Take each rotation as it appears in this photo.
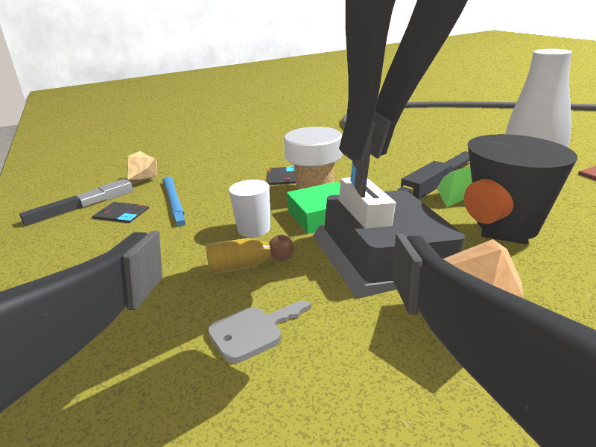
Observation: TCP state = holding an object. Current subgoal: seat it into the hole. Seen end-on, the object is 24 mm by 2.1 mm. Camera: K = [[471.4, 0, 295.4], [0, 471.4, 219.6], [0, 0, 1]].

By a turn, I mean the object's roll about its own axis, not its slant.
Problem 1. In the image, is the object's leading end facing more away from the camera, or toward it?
Away
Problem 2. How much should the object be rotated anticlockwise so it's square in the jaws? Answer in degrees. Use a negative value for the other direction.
30
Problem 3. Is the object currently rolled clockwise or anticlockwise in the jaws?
Clockwise
